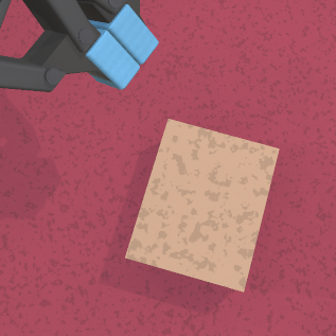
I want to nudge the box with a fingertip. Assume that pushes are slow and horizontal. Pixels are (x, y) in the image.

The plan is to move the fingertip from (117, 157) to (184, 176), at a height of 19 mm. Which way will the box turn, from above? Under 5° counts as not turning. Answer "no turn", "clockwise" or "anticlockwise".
clockwise
